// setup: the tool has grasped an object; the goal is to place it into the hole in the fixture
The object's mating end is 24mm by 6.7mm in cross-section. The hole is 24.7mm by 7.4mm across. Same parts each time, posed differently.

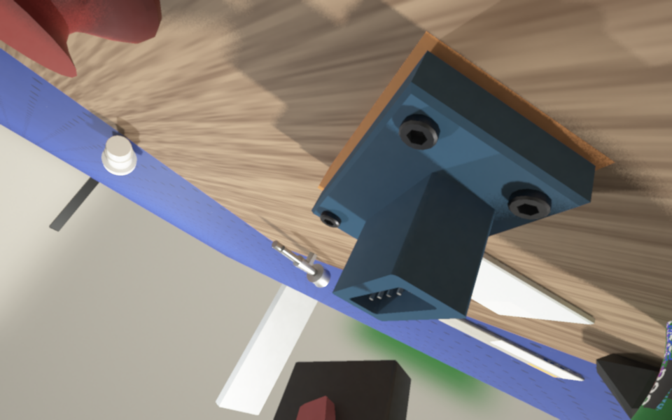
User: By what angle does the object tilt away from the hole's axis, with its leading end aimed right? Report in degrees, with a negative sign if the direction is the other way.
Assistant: -7
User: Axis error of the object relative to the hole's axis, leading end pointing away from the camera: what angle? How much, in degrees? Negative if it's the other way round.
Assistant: +21

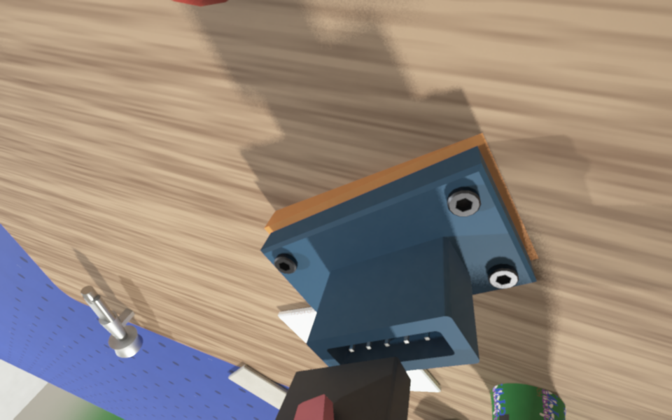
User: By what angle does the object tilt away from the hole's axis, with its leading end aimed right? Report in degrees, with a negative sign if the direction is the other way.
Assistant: +3
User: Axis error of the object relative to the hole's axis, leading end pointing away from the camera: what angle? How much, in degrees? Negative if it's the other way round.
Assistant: +9
